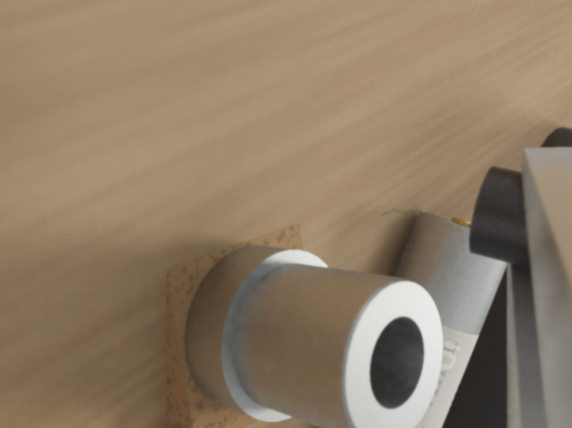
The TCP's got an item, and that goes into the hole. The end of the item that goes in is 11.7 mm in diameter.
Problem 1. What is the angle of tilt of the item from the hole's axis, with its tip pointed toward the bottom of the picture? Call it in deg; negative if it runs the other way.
-8

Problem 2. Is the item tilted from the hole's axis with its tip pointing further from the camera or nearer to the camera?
Nearer

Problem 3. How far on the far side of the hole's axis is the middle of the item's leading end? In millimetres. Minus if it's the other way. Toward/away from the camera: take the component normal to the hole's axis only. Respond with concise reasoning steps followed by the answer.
Tip at (482, 209), hole at (398, 362)
Gap along the axis ≈ 8.6 mm
Pushed straight in, it lands at (427, 206)
Its miss has a component of 8.0 px further from the camera
Scale that way ≈ 4.17 px/mm
Offset = 8.0 / 4.17 = 1.9 mm
So: 1.9

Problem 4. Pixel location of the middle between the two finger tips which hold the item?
(541, 199)

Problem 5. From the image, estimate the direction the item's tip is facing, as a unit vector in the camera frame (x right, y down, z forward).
[-0.89, -0.24, 0.40]

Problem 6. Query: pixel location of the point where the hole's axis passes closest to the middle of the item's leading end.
(454, 376)
